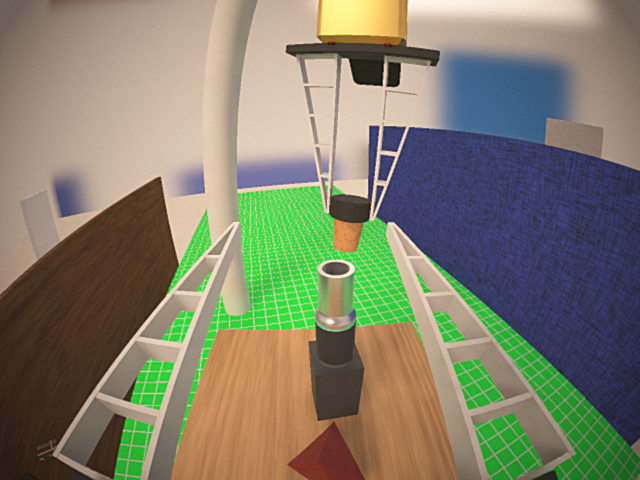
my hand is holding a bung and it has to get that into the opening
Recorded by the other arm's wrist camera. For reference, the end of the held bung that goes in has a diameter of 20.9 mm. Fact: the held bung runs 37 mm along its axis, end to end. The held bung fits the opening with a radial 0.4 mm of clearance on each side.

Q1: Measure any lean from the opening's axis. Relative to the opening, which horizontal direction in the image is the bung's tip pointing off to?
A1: Left

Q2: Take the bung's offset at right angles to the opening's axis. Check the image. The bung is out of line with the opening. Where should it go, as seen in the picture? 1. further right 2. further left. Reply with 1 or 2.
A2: 2

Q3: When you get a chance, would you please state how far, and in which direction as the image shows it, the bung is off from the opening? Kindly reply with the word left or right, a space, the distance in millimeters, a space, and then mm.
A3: right 6.7 mm

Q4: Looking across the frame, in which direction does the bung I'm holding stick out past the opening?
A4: To the right.
